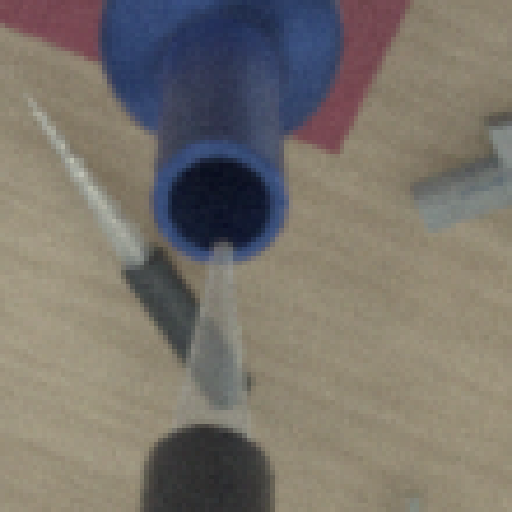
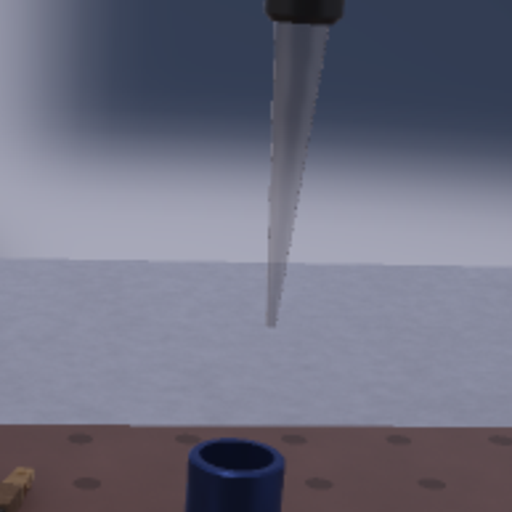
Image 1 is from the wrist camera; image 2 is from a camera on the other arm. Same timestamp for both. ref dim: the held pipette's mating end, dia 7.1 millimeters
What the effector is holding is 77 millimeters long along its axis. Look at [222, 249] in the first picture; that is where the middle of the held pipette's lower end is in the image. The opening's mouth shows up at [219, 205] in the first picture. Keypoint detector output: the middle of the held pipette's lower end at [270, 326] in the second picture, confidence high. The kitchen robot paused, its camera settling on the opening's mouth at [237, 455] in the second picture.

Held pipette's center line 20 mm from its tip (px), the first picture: [216, 346]
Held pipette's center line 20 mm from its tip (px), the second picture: [285, 185]
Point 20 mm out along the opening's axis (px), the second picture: [247, 328]
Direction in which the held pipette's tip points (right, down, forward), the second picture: [-0.06, 0.94, 0.34]
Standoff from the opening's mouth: 21.6 mm
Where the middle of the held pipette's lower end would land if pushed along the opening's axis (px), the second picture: [258, 466]
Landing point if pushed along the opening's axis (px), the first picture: [222, 163]
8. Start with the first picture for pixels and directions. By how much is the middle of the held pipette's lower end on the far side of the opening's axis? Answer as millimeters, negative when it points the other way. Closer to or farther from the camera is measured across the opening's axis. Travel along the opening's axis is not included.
-4.8
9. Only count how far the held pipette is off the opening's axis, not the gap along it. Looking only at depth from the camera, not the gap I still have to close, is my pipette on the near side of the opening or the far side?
It's on the near side.
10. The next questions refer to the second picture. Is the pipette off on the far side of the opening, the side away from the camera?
No
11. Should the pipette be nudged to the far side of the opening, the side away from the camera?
Yes
